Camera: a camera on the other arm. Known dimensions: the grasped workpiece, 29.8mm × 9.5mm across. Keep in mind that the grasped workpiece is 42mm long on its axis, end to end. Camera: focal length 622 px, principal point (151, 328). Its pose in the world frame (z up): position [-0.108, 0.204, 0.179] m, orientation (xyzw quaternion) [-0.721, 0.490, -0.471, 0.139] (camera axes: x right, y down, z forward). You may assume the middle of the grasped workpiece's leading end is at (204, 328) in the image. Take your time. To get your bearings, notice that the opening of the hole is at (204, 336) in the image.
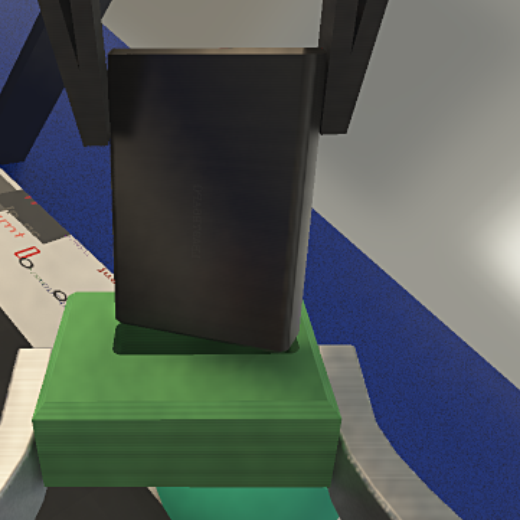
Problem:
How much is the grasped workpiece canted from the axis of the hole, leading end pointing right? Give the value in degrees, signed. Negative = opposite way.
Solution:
-1

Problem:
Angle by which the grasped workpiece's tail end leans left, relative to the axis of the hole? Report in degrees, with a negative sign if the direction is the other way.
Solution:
-1

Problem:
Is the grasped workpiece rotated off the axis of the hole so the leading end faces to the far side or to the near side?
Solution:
Near side

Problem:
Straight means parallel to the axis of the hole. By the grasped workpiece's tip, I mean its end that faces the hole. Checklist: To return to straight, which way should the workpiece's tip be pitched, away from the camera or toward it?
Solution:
The tip should be pitched 9° away from the camera.

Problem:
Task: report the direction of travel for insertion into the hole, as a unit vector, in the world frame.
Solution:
[-0.03, -0.58, -0.82]

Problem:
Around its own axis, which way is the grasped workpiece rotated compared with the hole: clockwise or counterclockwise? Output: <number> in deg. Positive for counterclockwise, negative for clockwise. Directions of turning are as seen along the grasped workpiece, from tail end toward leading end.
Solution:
-23

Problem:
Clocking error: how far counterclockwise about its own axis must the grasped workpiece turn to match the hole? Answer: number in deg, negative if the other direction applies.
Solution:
23

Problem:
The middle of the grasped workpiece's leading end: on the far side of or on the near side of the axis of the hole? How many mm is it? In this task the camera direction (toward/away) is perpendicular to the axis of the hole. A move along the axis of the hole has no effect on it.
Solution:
0 mm

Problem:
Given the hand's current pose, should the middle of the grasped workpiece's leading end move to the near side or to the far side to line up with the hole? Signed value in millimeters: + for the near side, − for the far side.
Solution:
0

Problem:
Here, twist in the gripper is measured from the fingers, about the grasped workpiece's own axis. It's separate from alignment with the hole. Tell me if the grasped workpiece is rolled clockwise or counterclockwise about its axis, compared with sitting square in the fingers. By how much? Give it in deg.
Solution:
Clockwise, 23 degrees

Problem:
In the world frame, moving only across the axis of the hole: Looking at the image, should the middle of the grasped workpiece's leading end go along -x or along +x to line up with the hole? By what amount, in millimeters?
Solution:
0 mm

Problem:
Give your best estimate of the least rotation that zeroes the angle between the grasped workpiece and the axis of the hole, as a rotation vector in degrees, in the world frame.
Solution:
[-1, -7, 5]

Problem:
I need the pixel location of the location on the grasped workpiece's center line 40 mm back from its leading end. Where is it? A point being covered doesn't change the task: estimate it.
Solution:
(213, 67)

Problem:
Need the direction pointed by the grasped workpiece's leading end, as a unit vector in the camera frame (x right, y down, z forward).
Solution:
[0.01, 0.91, 0.41]

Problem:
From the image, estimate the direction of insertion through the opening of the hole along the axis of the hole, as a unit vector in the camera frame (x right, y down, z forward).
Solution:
[0.04, 0.84, 0.55]

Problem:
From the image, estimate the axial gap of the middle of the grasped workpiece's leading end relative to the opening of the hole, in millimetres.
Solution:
2 mm

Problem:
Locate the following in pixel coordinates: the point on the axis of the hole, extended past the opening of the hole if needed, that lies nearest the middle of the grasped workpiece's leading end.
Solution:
(204, 327)

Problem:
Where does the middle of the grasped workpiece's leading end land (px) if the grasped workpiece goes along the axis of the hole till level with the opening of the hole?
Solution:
(204, 337)
